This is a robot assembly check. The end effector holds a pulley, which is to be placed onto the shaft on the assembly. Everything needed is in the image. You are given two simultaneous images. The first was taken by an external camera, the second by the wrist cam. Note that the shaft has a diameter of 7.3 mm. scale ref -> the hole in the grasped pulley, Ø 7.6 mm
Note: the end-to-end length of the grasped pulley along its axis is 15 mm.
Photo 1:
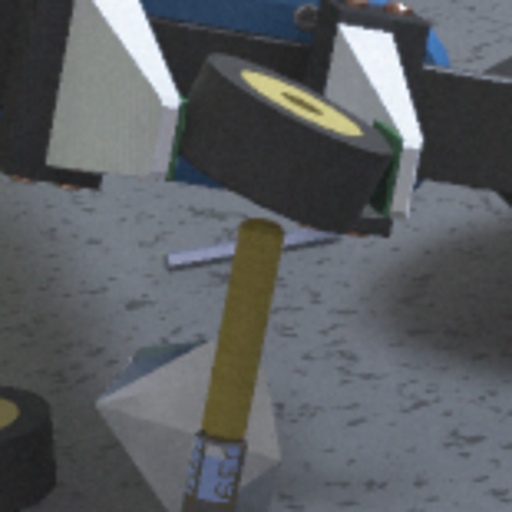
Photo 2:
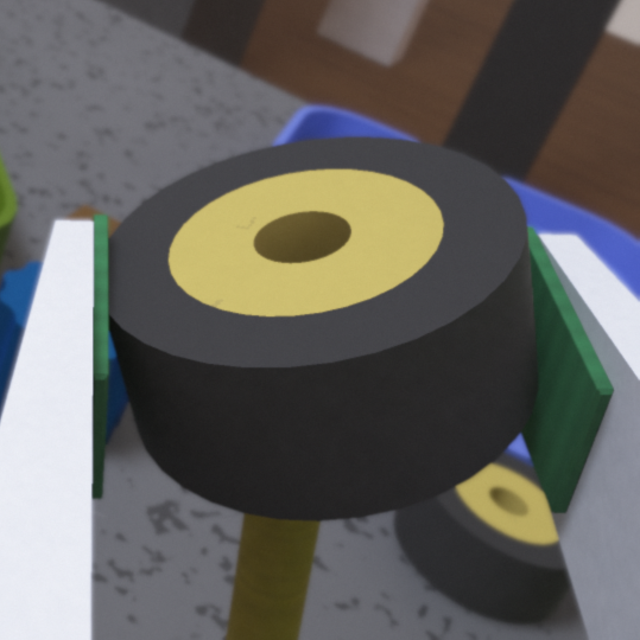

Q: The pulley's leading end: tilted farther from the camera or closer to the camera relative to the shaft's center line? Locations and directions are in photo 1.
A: closer
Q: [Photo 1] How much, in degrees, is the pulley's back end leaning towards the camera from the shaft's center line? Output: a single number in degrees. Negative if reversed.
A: -2
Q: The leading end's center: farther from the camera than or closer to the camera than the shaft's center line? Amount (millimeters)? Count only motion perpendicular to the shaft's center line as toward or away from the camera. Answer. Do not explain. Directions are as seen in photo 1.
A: farther, 5.6 mm
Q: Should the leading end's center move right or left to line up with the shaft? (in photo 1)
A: right
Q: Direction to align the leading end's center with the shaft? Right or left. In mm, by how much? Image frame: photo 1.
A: right, 1.7 mm
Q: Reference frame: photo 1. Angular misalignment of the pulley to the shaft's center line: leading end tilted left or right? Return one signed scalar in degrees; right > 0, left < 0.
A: -16
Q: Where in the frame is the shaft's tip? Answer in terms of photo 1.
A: (263, 222)
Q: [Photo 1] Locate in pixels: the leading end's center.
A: (259, 185)
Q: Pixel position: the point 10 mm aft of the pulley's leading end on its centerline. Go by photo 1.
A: (288, 130)
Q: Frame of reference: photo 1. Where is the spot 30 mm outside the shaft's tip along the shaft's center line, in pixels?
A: (299, 38)
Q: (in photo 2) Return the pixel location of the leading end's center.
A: (328, 385)
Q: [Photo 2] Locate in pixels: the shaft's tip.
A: (304, 383)
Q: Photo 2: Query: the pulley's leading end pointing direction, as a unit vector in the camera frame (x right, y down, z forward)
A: [0.24, 0.85, 0.46]
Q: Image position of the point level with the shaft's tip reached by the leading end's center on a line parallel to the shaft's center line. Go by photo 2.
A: (321, 426)
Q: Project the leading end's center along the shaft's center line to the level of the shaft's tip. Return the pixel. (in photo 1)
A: (254, 212)
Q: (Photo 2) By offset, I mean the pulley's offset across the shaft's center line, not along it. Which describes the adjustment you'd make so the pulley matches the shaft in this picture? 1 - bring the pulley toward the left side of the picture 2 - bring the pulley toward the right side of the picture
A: 1
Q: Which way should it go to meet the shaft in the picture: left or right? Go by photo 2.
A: Left
